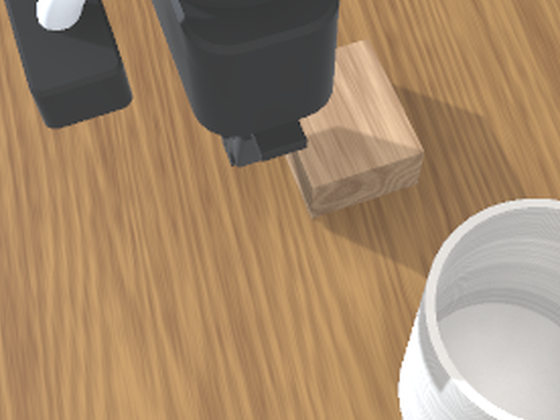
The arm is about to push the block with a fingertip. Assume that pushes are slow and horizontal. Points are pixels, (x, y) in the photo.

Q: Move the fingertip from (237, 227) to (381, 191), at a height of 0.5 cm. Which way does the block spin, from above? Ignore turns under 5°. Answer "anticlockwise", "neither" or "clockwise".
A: anticlockwise

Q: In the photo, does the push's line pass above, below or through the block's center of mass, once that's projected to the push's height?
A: Below it

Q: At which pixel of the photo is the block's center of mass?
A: (340, 127)

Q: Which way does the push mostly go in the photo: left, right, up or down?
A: right
